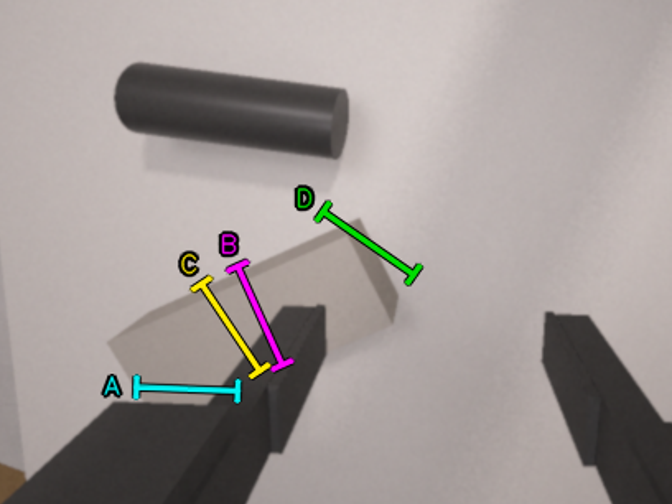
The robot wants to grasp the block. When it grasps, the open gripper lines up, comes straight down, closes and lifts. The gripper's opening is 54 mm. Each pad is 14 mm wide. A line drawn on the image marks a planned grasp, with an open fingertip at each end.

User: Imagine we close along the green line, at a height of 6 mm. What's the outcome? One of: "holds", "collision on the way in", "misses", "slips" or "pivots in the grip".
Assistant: slips
